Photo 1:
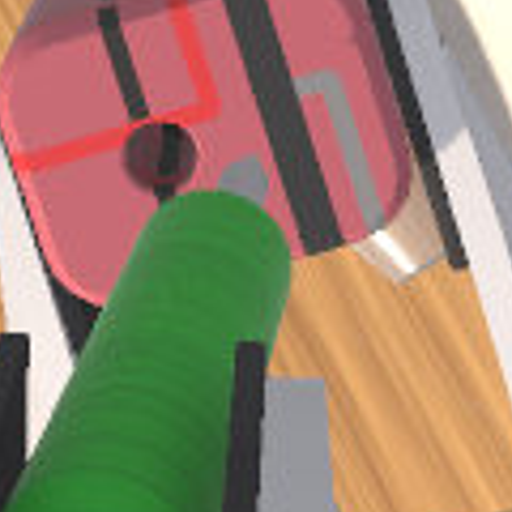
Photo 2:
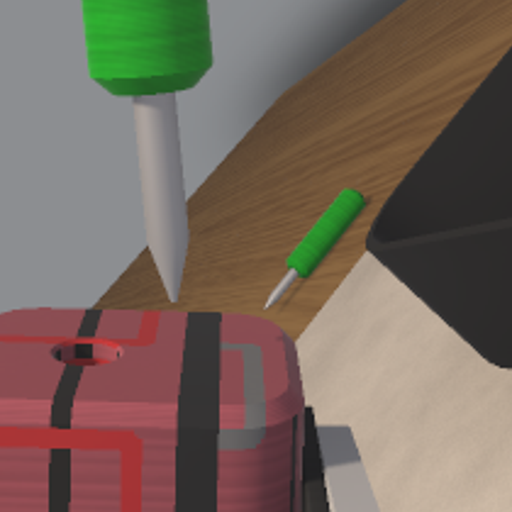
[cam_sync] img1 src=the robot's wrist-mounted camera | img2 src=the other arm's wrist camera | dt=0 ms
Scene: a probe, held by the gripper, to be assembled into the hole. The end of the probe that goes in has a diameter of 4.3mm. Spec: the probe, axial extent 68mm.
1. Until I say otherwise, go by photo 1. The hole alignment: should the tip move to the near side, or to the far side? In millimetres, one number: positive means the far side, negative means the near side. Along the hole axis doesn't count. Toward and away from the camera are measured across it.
3.1
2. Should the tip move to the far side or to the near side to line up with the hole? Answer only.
far side
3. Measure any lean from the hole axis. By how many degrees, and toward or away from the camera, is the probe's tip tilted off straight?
2 degrees, toward the camera.
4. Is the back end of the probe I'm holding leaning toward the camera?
No.
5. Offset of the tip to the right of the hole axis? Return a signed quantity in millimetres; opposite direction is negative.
8.4
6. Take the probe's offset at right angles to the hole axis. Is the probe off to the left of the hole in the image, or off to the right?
It's off to the right.
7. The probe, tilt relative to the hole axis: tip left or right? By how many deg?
right, 7 degrees
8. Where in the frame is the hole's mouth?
(161, 157)
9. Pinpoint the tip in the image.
(254, 157)
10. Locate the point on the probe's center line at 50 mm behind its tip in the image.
(150, 431)
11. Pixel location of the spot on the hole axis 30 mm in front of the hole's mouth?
(136, 290)
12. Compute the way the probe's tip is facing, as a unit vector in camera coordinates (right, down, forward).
[0.14, -0.15, 0.98]
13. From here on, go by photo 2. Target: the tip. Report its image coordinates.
(174, 301)
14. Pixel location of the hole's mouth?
(86, 351)
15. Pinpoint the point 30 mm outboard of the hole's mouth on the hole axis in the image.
(89, 61)
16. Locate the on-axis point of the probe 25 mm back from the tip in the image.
(150, 56)
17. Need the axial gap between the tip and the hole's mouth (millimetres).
5.8 mm
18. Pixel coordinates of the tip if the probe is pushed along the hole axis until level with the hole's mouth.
(173, 356)
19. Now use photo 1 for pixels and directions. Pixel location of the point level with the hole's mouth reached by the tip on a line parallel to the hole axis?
(255, 135)
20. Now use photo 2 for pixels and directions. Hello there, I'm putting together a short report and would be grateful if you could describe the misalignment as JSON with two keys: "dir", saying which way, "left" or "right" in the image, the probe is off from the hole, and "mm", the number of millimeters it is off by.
{"dir": "right", "mm": 8.8}
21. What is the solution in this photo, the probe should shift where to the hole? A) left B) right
A
